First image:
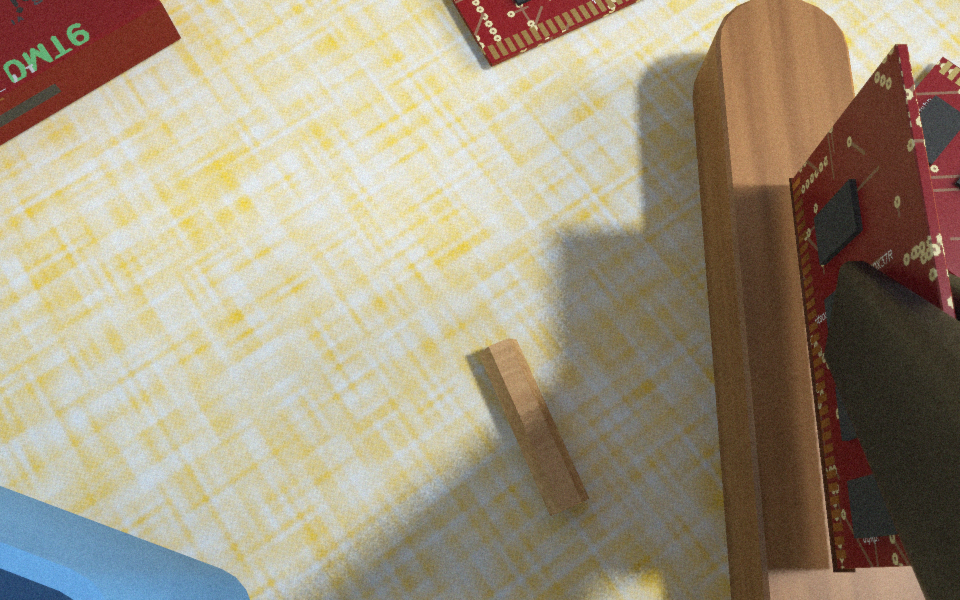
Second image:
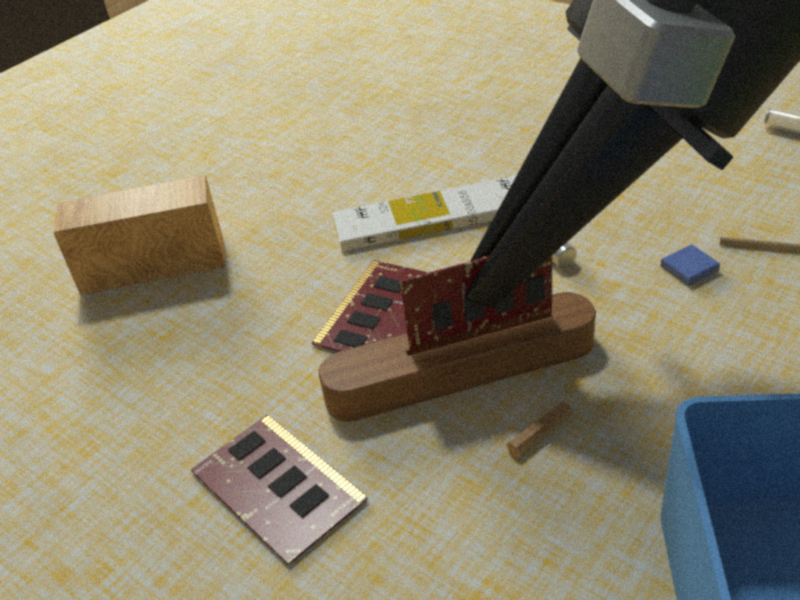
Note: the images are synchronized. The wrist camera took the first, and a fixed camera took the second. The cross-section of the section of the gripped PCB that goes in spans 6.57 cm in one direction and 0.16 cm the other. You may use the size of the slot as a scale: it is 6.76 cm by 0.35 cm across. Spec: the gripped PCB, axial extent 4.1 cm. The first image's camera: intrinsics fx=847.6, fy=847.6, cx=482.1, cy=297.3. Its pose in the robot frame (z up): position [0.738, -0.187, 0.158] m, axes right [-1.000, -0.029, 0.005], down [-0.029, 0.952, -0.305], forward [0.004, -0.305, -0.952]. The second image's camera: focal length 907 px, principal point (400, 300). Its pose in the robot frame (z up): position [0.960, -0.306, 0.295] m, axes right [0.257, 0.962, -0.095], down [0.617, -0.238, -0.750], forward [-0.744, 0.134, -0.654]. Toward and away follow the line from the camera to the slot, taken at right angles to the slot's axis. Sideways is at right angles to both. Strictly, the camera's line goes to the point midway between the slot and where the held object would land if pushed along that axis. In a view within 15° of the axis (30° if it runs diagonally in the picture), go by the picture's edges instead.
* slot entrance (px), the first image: (819, 361)
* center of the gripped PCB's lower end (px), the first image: (817, 360)
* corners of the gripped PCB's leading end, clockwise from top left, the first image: (791, 186), (800, 186), (846, 560), (836, 560)
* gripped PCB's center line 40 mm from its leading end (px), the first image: (939, 278)
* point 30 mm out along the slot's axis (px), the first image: (905, 308)
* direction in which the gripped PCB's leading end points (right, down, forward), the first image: [0.00, 0.32, 0.95]
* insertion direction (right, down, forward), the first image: [0.00, 0.30, 0.95]
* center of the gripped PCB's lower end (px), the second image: (481, 331)
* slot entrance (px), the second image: (479, 333)
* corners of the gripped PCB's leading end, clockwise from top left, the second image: (412, 350), (548, 311), (549, 313), (413, 352)
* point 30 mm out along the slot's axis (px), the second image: (477, 281)
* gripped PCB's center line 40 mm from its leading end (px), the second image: (477, 261)
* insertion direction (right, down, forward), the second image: [0.09, 0.75, 0.65]
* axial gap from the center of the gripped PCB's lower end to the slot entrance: 2.0 mm
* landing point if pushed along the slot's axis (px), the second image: (481, 335)
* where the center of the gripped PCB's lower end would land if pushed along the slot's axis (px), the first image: (812, 363)
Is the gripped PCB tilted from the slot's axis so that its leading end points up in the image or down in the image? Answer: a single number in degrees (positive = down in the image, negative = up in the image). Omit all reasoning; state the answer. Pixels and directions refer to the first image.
0.9
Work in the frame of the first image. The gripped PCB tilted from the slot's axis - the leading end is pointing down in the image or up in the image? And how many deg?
down, 0.9 degrees
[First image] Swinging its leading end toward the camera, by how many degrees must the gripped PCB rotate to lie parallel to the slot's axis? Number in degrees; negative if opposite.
0.1
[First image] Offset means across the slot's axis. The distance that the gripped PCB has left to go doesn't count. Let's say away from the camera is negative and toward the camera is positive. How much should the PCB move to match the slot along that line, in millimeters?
-1.2 mm
